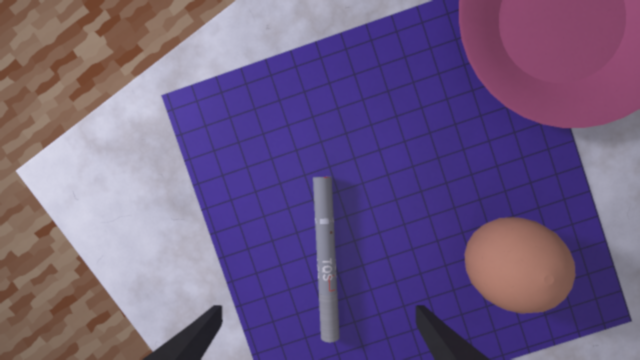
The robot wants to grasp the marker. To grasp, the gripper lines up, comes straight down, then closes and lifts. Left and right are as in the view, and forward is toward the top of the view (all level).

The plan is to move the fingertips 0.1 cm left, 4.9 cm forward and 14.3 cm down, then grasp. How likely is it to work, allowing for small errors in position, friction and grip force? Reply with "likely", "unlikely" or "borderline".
borderline

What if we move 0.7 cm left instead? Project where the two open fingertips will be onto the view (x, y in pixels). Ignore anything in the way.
(205, 313) and (398, 313)

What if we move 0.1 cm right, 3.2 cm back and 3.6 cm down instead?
(249, 342) and (396, 342)

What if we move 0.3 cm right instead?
(230, 313) and (423, 314)

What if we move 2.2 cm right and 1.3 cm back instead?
(279, 347) and (472, 348)

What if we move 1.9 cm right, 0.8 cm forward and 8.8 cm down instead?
(293, 242) and (406, 242)

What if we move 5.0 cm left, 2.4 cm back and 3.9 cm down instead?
(154, 323) and (298, 323)
